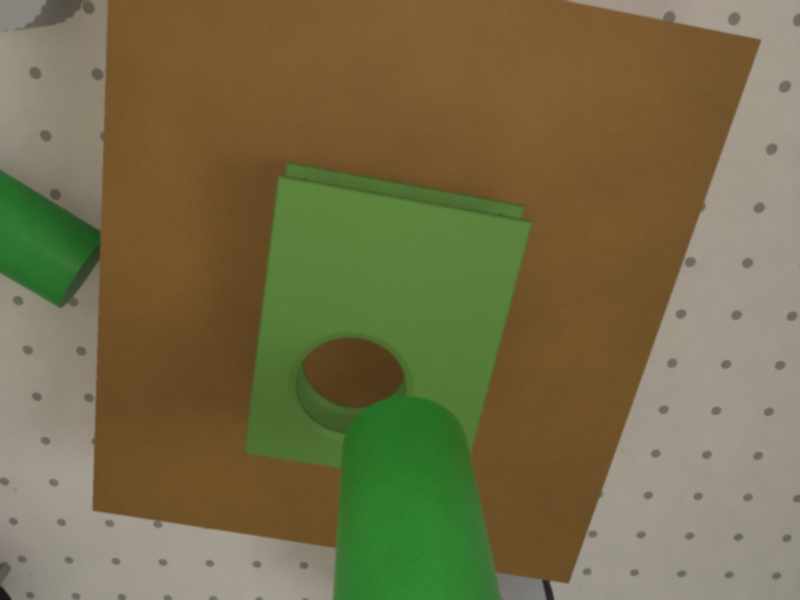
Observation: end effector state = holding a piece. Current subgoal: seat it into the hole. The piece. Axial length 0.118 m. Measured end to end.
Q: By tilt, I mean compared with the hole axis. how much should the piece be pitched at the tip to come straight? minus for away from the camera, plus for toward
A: +2°

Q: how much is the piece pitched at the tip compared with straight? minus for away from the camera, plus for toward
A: -2°

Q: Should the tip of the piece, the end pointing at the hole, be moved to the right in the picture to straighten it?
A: Yes

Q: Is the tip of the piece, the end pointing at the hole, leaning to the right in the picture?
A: No

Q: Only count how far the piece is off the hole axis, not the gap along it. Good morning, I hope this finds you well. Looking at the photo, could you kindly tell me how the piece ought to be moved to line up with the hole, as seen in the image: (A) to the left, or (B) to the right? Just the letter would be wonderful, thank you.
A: A

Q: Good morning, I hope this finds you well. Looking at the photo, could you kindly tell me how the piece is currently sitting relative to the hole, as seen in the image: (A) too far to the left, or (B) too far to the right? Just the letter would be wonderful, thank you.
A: B

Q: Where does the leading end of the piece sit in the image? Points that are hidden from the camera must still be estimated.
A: (405, 451)

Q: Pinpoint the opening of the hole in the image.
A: (350, 389)

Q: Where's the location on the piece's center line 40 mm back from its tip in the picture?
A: (414, 570)

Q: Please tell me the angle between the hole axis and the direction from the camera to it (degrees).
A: 30°

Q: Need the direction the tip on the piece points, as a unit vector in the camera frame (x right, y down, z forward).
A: [-0.03, -0.37, 0.93]

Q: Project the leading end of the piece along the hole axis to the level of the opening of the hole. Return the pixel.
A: (405, 389)

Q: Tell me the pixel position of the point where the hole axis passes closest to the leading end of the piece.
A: (342, 450)
